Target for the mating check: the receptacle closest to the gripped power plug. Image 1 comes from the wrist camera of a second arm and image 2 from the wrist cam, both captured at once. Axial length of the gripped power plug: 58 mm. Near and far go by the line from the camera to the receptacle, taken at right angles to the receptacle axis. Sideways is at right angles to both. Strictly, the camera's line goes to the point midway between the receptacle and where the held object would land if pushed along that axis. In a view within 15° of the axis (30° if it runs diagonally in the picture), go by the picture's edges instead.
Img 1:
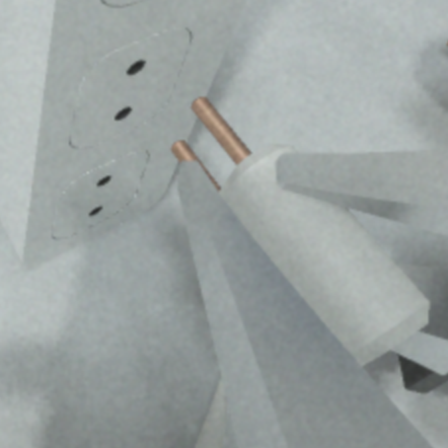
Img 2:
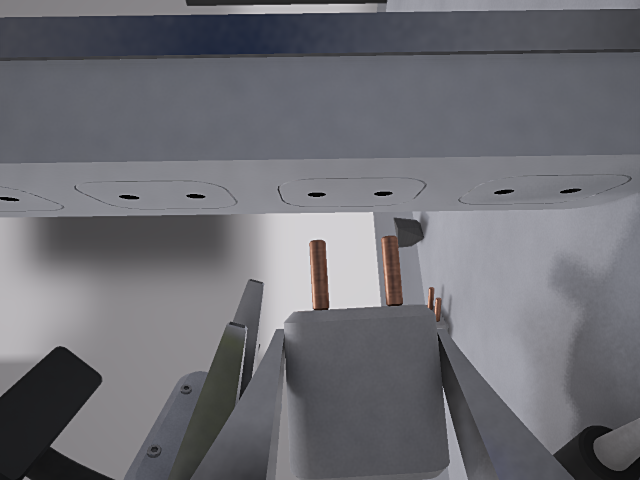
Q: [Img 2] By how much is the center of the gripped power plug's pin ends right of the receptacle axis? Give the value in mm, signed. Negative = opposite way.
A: 0.5

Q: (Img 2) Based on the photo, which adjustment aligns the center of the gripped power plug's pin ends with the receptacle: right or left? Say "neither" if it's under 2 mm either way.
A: neither

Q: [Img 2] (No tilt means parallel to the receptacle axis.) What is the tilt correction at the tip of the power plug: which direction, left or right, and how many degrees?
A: Right, 2°

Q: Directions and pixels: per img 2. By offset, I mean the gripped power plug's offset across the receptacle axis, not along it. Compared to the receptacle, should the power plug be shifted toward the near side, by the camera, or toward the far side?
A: Toward the far side, 7.1 mm.

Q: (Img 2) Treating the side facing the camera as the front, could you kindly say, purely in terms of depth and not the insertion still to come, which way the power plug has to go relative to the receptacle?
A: Toward the back
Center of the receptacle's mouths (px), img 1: (129, 91)
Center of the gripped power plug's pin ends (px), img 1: (186, 123)
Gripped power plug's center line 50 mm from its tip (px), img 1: (340, 320)
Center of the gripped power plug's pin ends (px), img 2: (353, 238)
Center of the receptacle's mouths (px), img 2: (350, 194)
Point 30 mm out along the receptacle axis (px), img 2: (352, 300)
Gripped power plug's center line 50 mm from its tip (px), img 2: (367, 439)
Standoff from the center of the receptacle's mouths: 13.9 mm
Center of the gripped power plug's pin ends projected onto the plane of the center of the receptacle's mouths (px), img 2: (351, 187)
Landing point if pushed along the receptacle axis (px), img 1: (152, 81)

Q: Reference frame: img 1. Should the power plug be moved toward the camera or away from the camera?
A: toward the camera

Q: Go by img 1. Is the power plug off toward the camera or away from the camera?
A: away from the camera
